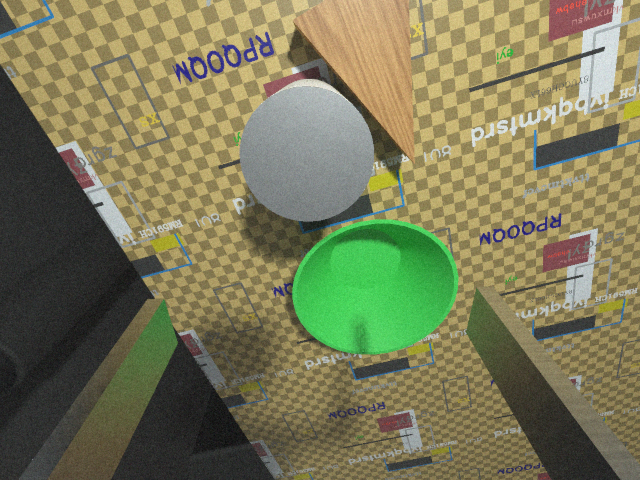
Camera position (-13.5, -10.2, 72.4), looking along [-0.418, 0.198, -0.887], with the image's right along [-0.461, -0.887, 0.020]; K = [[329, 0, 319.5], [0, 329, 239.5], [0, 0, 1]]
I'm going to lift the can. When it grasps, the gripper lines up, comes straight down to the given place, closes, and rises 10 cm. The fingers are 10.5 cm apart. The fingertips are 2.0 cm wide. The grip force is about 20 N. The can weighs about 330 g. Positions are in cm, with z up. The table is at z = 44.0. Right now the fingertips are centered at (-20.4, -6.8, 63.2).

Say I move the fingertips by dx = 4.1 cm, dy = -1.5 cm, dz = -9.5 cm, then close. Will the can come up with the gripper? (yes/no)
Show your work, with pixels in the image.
Open fingertips: (212, 140) and (403, 133)
Their height above the table: 9.7 cm
Way in: clear.
The fingers overlap it by 2.5 cm from their tips.
Width at the pads: 6.5 cm
Once gripped, the pads press on it head-on.
Weight: about 330 g
Center of mass: (308, 137), 0.6 cm horizontally from the middle of where it's gripped
The pads can hold that.
Answer: yes
